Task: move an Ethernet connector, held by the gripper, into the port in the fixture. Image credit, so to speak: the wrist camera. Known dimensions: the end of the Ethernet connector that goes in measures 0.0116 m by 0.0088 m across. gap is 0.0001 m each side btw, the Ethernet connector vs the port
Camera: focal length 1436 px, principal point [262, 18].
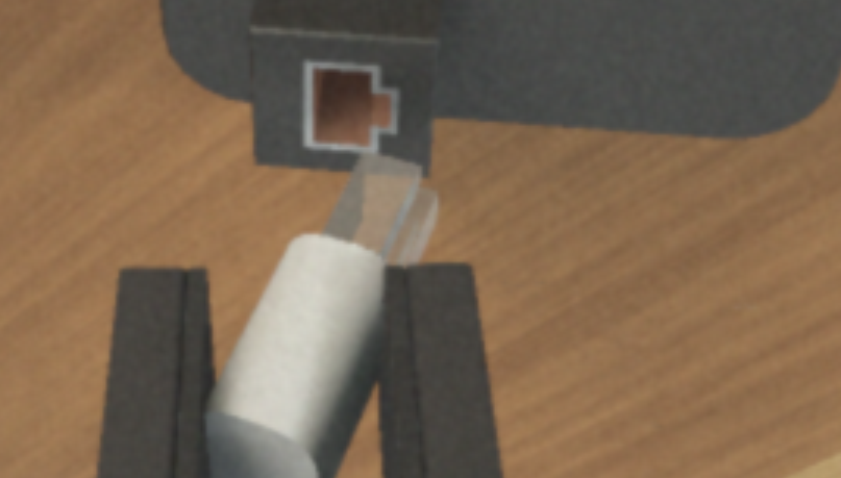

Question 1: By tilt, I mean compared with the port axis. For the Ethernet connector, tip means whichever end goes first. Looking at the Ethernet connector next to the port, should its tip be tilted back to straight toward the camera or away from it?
Its tip should be tilted back away from the camera.

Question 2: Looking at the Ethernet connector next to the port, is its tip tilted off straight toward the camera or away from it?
Its tip is tilted off toward the camera.

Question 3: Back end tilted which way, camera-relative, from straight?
Away from the camera.

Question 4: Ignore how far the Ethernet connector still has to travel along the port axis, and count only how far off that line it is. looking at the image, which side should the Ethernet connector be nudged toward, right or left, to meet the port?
left

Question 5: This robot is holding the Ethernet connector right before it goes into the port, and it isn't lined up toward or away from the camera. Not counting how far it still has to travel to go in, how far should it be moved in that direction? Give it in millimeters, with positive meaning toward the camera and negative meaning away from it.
+4.7 mm

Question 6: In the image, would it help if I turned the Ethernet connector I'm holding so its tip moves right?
No
